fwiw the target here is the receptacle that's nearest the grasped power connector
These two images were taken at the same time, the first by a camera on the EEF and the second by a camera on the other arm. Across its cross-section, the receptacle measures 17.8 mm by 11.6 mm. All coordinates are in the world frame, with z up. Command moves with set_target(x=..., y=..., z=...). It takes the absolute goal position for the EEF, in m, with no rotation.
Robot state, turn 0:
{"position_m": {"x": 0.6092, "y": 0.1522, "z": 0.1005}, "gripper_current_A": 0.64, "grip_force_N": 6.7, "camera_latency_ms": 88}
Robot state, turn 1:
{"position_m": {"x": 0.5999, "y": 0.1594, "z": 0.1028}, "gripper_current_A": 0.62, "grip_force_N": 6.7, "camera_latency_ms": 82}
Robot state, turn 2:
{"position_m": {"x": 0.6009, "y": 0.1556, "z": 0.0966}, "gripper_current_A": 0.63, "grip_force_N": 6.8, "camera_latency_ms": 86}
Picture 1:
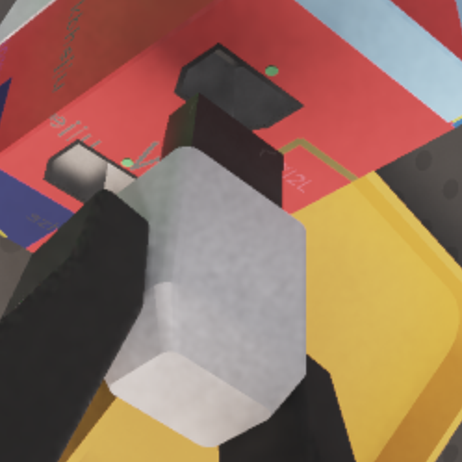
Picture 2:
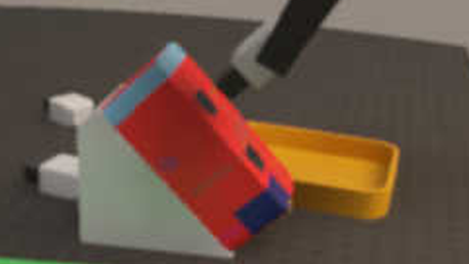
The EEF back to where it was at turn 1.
set_target(x=0.5999, y=0.1594, z=0.1028)

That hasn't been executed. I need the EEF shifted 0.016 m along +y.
set_target(x=0.6009, y=0.1716, z=0.0966)

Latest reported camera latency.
86 ms
